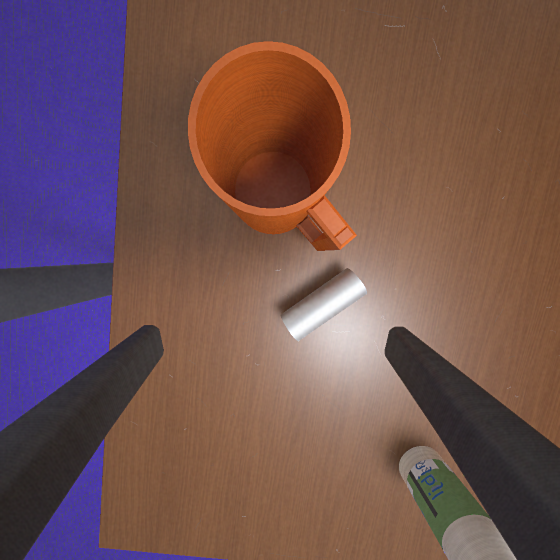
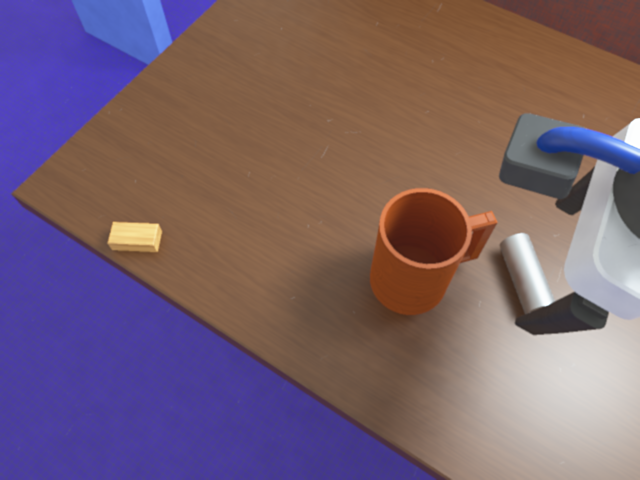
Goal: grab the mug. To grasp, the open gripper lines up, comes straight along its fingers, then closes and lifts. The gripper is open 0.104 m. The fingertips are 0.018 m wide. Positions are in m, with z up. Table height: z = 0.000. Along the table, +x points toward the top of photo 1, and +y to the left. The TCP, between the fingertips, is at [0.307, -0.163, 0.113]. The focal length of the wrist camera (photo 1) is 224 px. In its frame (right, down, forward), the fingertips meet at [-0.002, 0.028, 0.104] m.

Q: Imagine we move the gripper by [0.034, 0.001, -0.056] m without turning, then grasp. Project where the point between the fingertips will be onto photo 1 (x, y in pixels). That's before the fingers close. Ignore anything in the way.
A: [274, 261]

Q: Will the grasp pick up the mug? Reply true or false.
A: false
